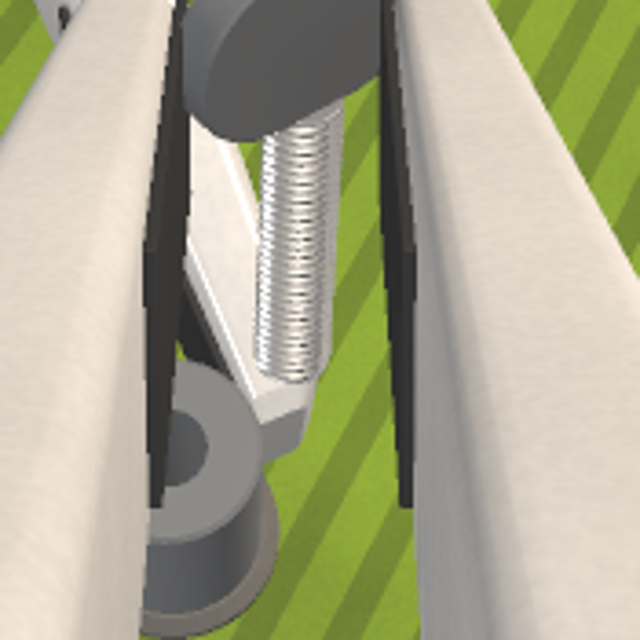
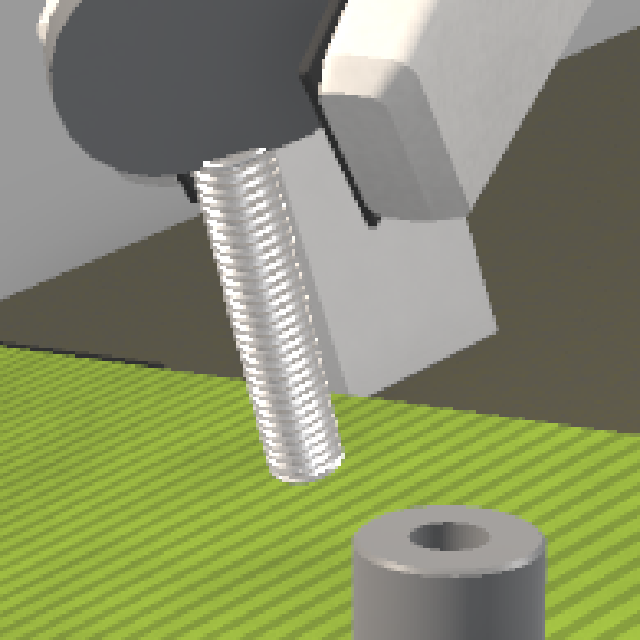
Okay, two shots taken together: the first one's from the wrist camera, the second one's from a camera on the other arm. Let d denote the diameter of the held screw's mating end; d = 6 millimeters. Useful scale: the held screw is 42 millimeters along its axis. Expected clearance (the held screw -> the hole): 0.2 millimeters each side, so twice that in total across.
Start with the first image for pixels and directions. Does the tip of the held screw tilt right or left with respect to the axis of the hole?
Left
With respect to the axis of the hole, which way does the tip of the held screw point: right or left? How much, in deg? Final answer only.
Left, 2°
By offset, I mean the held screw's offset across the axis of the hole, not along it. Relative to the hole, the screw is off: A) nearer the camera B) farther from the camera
B
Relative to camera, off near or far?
Far
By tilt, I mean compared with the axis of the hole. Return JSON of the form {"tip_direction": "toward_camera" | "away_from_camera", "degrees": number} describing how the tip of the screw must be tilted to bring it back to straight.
{"tip_direction": "away_from_camera", "degrees": 21}
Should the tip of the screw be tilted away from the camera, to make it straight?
Yes
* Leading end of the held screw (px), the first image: (291, 357)
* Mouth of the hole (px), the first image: (167, 448)
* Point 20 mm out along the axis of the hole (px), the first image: (160, 357)
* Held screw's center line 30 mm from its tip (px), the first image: (305, 72)
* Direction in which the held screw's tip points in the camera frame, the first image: [-0.03, 0.78, 0.62]
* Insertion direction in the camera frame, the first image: [-0.02, 0.51, 0.86]
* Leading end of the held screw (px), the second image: (306, 461)
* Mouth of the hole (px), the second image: (449, 536)
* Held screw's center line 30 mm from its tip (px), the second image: (221, 113)
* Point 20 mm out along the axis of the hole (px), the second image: (452, 283)
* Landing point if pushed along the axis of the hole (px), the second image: (307, 538)
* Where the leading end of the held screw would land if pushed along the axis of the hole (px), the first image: (290, 384)
